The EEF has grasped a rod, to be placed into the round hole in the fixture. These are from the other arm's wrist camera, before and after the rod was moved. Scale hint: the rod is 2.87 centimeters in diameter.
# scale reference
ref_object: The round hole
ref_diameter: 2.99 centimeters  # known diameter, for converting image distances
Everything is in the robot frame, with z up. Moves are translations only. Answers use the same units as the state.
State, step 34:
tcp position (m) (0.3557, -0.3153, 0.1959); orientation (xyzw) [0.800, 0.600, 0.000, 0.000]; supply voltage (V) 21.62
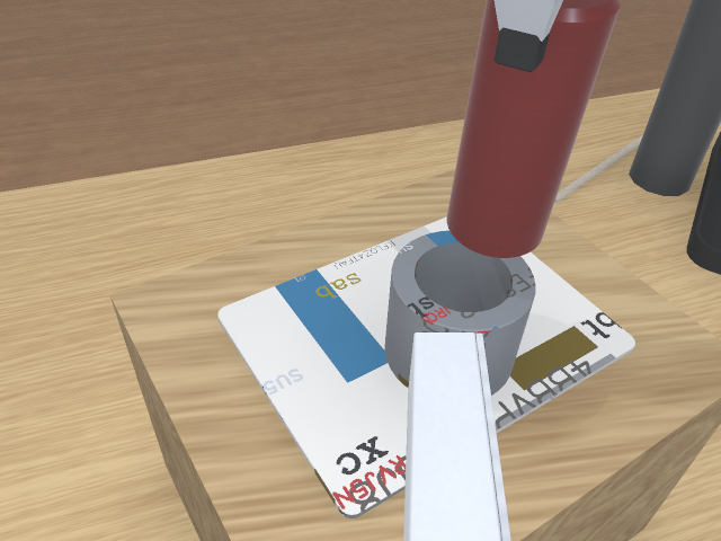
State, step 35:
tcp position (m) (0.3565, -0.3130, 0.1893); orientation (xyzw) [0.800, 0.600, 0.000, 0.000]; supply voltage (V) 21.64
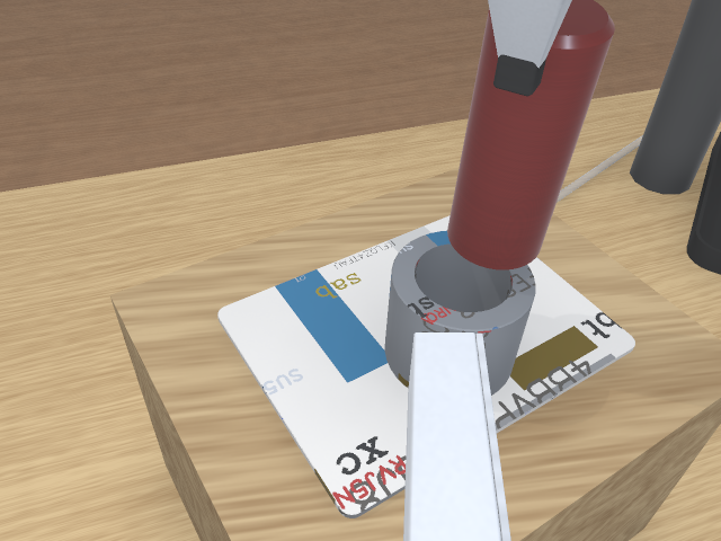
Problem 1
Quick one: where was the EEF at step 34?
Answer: (0.3557, -0.3153, 0.1959)

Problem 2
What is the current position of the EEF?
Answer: (0.3565, -0.3130, 0.1893)
